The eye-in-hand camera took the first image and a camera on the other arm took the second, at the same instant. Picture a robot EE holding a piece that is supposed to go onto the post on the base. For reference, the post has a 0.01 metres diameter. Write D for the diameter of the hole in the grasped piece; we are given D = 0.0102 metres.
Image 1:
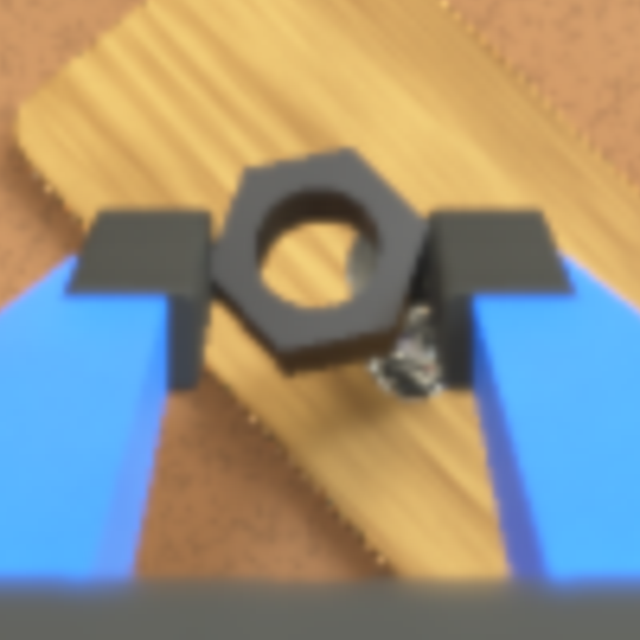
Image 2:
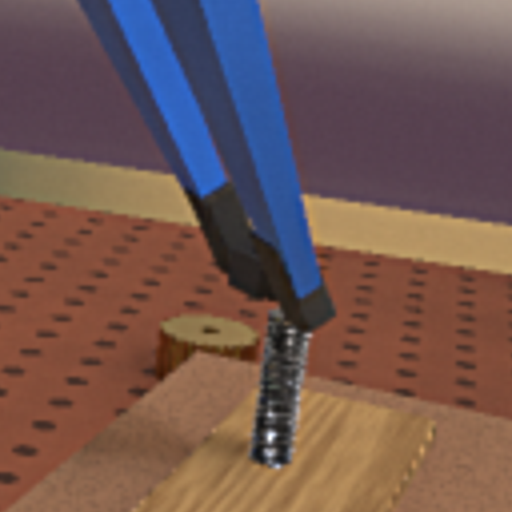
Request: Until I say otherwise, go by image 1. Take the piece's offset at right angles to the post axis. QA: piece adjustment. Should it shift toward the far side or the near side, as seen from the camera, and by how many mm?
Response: Far side, 1.0 mm
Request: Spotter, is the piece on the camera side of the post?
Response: Yes
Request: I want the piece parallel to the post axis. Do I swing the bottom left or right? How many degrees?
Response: 2° right
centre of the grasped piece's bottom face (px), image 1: [322, 278]
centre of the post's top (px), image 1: [401, 263]
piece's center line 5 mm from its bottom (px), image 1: [319, 260]
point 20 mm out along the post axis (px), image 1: [390, 190]
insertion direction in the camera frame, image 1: [0.08, 0.43, 0.90]
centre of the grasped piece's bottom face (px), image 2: [267, 290]
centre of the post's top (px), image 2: [290, 314]
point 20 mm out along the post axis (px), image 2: [303, 225]
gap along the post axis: 0.36 cm
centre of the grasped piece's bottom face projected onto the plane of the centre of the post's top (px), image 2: [265, 305]
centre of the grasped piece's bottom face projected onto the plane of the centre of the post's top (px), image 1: [325, 290]
